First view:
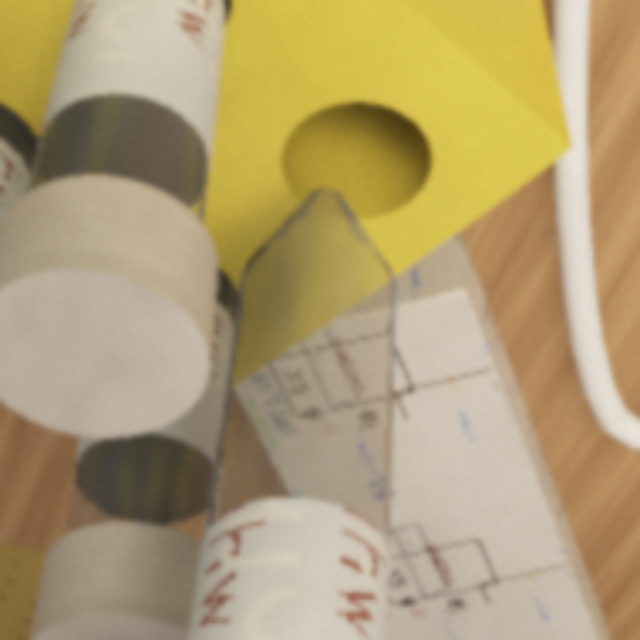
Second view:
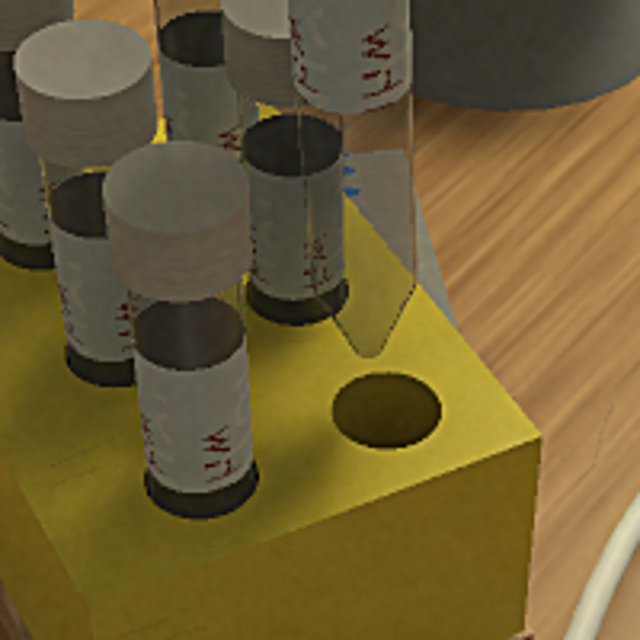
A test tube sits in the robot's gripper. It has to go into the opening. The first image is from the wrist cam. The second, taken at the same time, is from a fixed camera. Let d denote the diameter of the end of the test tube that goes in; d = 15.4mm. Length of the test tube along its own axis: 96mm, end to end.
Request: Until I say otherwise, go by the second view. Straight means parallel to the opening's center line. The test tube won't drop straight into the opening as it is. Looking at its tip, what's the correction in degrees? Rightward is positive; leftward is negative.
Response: -2.6°

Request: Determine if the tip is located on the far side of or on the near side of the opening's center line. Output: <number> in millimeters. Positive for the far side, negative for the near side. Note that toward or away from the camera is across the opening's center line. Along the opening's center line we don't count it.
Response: 3.0
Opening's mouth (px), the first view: (357, 162)
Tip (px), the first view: (325, 201)
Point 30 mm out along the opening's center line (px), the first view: (361, 350)
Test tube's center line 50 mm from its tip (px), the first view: (294, 577)
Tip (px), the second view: (368, 350)
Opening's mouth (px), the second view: (386, 410)
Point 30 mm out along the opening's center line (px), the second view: (388, 257)
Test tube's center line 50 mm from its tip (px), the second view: (352, 63)
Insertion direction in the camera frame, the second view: [-0.02, 0.65, 0.76]
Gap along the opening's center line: 9.5 mm
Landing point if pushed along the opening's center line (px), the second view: (368, 396)
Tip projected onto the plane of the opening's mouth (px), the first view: (325, 147)
